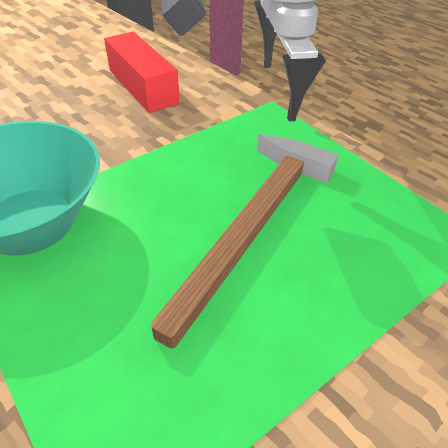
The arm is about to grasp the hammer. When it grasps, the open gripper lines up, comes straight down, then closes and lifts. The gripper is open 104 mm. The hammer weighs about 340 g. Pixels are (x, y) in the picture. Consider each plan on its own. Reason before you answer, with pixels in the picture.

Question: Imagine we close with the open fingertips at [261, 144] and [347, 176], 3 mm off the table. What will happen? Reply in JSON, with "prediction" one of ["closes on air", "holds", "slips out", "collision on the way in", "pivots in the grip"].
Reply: Way in: clear.
The fingers overlap it by 20 mm from their tips.
They meet a corner or a slope.
That's too steep for friction to hold.
Answer: {"prediction": "slips out"}

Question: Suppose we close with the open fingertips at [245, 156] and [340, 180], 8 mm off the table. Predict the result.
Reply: Way in: clear.
The fingers overlap it by 15 mm from their tips.
Width at the pads: 50 mm
Once gripped, the pads press on it about 5° from head-on.
Weight: about 340 g
Center of mass: [293, 167], 17 mm horizontally from the middle of where it's gripped
The pads can hold that.
Answer: It's held firmly, and lifts cleanly.

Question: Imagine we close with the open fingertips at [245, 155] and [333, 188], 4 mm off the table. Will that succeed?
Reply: Way in: clear.
The fingers overlap it by 13 mm from their tips.
Width at the pads: 20 mm
Once gripped, the pads press on it head-on.
Weight: about 340 g
Center of mass: [293, 167], 2 mm horizontally from the middle of where it's gripped
The pads can hold that.
Answer: Yes.

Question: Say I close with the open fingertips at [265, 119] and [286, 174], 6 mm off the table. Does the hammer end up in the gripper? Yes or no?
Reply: Way in: a finger hits the hammer at [285, 166].
Answer: No

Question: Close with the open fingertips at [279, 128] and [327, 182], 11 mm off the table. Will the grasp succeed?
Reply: Way in: clear.
The fingers overlap it by 12 mm from their tips.
Width at the pads: 40 mm
Once gripped, the pads press on it about 30° from head-on.
Weight: about 340 g
Center of mass: [293, 167], 21 mm horizontally from the middle of where it's gripped
The pads can hold that.
Answer: Yes.
